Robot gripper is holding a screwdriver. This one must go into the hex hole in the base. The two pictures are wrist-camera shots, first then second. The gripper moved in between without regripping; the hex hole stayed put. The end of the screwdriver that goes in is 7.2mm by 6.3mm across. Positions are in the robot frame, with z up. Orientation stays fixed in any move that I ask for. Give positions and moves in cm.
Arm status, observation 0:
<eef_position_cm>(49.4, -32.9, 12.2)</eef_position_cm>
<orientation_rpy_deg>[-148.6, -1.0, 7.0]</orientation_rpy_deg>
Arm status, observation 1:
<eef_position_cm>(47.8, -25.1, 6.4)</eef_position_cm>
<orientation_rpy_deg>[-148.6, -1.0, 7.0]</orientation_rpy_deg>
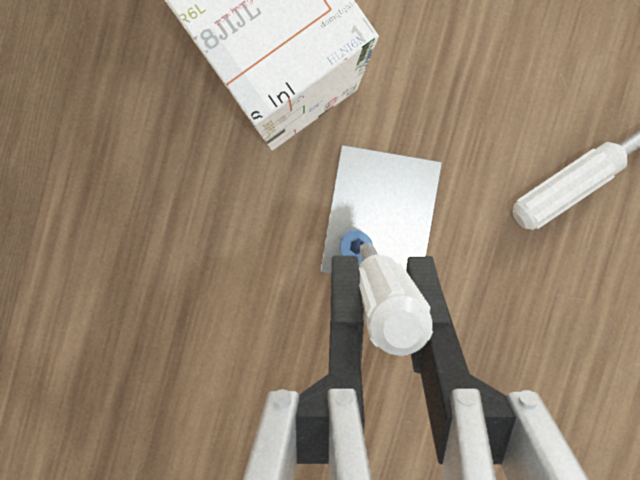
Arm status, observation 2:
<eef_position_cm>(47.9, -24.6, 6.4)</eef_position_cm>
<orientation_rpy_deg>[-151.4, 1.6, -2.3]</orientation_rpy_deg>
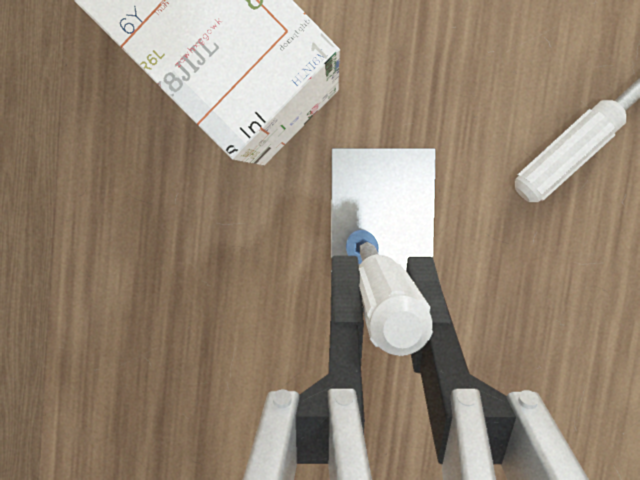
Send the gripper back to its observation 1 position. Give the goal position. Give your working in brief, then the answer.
Now at (47.9, -24.6, 6.4)
Move by (-0.1, -0.5, 0.0)
x: 47.9 - 0.1 = 47.8
y: -24.6 - 0.5 = -25.1
z: 6.4 + 0.0 = 6.4
Final answer: (47.8, -25.1, 6.4)
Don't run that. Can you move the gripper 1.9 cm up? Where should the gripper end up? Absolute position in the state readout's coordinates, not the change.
(47.9, -24.6, 8.3)
